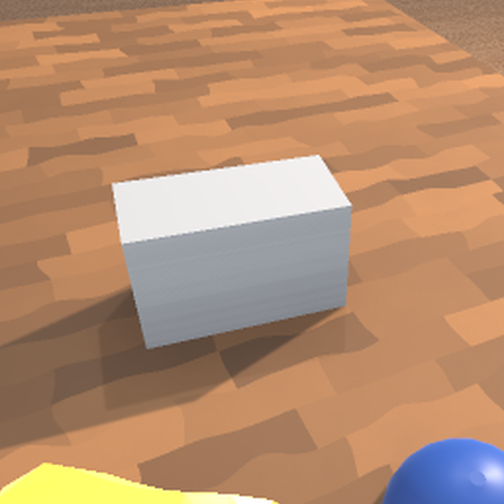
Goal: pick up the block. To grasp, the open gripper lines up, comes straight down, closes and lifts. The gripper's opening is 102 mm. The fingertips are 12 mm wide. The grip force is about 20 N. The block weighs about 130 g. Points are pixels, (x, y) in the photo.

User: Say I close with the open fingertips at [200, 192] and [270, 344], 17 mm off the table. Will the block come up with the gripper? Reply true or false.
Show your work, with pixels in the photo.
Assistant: Way in: clear.
The fingers overlap it by 33 mm from their tips.
Width at the pads: 37 mm
Once gripped, the pads press on it head-on.
Weight: about 130 g
Center of mass: [236, 248], 2 mm horizontally from the middle of where it's gripped
The pads can hold that.
Answer: true
